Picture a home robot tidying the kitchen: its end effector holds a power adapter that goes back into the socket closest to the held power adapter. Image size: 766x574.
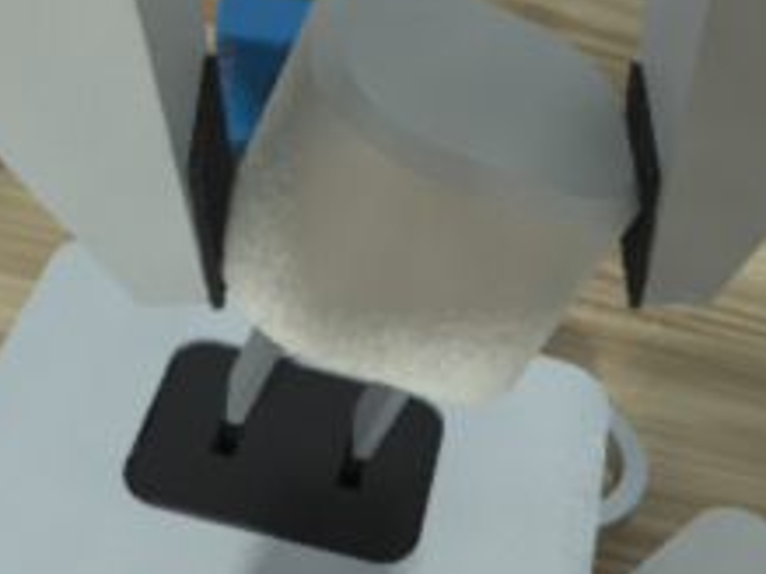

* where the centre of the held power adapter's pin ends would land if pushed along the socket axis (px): (289, 460)
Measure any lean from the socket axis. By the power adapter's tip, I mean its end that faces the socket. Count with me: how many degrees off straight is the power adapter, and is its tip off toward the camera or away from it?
3 degrees, toward the camera.
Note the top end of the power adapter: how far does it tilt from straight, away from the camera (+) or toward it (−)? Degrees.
3°
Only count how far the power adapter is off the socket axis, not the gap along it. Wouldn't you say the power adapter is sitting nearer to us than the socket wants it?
Yes
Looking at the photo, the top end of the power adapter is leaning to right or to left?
right
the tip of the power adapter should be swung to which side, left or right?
right
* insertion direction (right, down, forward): [-0.28, 0.63, 0.72]
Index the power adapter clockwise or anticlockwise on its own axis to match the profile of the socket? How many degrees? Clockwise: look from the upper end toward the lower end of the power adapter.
11° clockwise
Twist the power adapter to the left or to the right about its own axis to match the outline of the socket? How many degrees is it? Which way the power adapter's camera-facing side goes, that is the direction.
11° left
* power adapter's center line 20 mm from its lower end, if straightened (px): (329, 269)
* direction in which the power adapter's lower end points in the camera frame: [-0.48, 0.61, 0.63]
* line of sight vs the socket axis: 40°
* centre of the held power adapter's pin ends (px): (298, 418)
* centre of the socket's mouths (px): (292, 445)
